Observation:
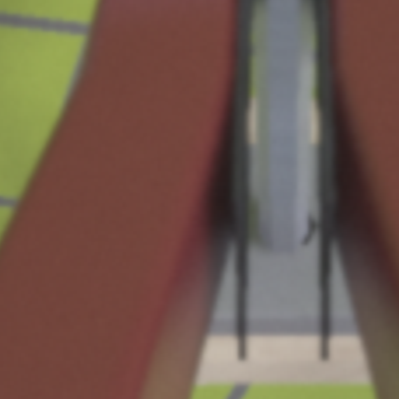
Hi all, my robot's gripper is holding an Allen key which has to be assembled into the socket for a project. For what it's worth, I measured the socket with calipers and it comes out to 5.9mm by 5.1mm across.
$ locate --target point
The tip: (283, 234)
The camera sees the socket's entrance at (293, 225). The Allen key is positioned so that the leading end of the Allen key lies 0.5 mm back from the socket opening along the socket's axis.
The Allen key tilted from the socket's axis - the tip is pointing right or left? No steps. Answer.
Right
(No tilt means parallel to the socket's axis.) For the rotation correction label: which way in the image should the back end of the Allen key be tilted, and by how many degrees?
Right, 4°
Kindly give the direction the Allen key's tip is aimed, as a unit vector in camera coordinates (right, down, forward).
[0.00, 0.55, 0.84]
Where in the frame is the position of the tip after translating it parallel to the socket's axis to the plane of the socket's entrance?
(283, 236)
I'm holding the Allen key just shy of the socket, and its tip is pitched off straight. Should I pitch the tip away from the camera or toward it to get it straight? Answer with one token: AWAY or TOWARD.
TOWARD
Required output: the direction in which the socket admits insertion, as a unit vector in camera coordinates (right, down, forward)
[-0.09, 0.65, 0.75]
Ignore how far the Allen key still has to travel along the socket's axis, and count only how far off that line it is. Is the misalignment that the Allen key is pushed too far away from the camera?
No
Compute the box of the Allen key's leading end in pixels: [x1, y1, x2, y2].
[260, 214, 306, 254]
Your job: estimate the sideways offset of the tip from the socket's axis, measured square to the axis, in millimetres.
2 mm
